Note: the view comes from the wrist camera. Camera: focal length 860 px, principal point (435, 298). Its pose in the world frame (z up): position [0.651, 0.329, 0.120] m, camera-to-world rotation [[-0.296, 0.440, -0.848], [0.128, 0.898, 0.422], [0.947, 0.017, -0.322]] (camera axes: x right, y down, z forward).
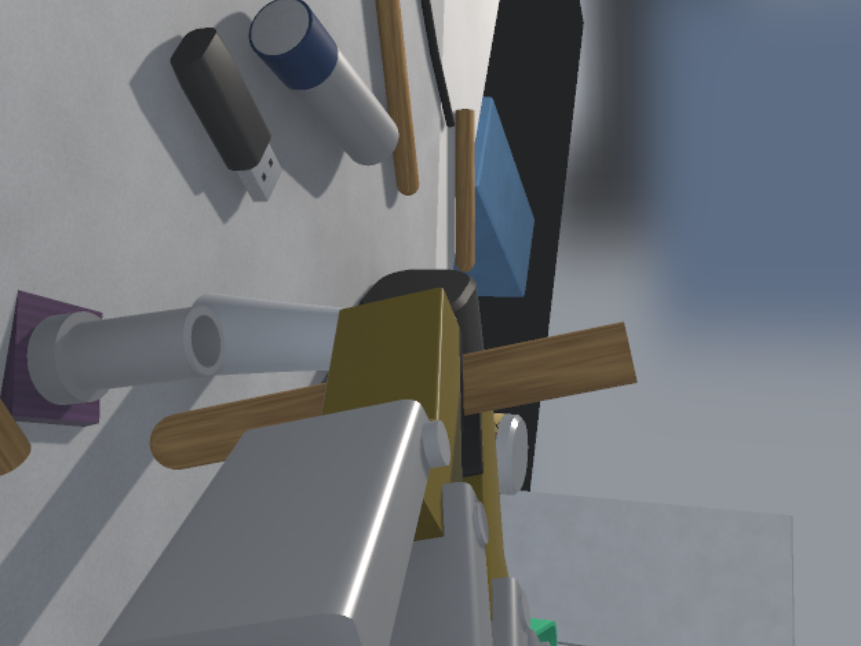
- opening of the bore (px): (206, 341)
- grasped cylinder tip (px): (154, 446)
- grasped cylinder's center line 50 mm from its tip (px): (463, 385)
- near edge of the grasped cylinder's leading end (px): (147, 447)
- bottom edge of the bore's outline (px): (208, 367)
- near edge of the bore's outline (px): (191, 341)
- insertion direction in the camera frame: [-0.95, 0.13, 0.29]
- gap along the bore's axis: 0.3 mm
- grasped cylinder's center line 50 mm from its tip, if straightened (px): (461, 418)
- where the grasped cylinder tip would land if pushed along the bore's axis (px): (153, 446)
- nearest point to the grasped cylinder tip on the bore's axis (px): (207, 341)
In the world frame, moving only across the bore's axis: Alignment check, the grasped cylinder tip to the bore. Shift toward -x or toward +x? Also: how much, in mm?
-x, 23.1 mm
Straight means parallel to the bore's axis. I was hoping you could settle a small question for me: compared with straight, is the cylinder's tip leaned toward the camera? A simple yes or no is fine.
Yes
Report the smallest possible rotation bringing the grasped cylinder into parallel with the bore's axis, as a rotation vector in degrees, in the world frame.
[-2, 6, 1]
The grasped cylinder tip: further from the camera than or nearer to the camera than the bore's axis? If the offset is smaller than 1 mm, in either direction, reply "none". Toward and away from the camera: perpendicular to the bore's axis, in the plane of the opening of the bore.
nearer
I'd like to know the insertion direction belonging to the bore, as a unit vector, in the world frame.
[0.09, 0.12, -0.99]
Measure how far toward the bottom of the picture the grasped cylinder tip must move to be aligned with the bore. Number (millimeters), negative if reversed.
-16.3
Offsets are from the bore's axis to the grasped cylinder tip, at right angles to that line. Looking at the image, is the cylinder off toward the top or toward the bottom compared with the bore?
It's off toward the bottom of the image.
